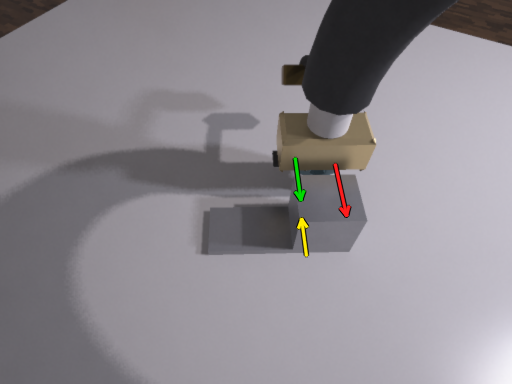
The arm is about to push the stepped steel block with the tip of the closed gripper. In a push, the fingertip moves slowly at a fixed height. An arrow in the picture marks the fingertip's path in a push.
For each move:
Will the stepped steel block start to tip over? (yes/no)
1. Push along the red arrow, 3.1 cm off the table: no
